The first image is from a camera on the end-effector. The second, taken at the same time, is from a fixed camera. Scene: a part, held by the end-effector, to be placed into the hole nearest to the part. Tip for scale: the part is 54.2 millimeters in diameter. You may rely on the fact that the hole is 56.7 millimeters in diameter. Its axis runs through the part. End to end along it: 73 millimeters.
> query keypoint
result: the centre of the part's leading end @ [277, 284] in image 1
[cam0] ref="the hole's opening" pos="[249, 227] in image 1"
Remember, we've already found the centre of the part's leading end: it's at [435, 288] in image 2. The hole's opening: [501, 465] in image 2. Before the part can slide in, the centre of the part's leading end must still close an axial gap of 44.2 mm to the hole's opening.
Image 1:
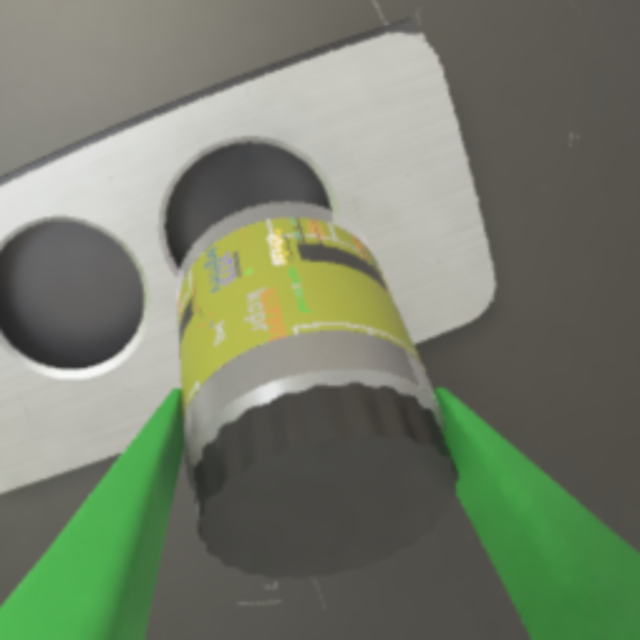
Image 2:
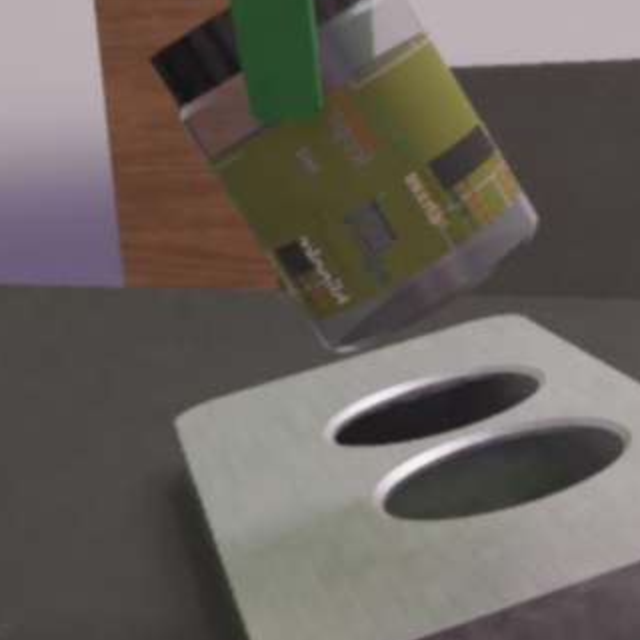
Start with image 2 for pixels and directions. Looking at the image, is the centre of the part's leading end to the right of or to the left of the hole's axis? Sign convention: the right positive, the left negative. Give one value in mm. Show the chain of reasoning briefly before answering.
Leading end at [435, 288], hole at [501, 465]
Gap along the axis ≈ 44.2 mm
Pushed straight in, it lands at [484, 474]
Its miss has a component of 19.0 px to the left
Scale that way ≈ 4.43 px/mm
Offset = 19.0 / 4.43 = 4.3 mm
Answer: -4.3

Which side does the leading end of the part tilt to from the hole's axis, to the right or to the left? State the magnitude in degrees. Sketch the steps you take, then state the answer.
Leading end at [435, 288]
30 mm back along its center line: [363, 171]
If it were straight, that would be at [401, 156]
The difference has a component of 40.7 px to the left
At about 4.66 px/mm, that's 40.7 / 4.66 = 8.7 mm
Its rear end leans asin(8.7 / 30) = 17° that way, so its leading end points to the right
Answer: 17° right

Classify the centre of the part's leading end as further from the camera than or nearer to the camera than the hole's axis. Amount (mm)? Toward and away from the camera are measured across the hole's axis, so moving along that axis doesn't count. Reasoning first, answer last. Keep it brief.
Image 2: leading end at [435, 288], hole at [501, 465]
Image 1: leading end at [277, 284], hole at [249, 227]
Let g be the gap along the axis, d the offset away from image 2's camera, and s the offset to the right in image 2
s ≈ -4.3 mm
In image 2 it looks 41.2 mm out along the axis: 0.95 g + 0.3 d = 41.2
In image 1 it looks 2.3 mm across the axis (right is positive): -0.99 d + 0.12 s = 2.3
Solving: g = 44.3 mm, d = -2.8 mm
Answer: 2.8 mm nearer

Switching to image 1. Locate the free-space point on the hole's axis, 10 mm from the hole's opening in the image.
[252, 235]

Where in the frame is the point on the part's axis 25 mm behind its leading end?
[292, 348]

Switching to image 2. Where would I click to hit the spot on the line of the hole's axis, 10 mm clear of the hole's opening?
[491, 424]

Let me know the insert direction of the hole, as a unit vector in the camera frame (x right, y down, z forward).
[0.23, 0.95, 0.22]

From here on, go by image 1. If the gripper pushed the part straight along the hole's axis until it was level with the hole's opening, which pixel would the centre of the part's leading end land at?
[260, 237]
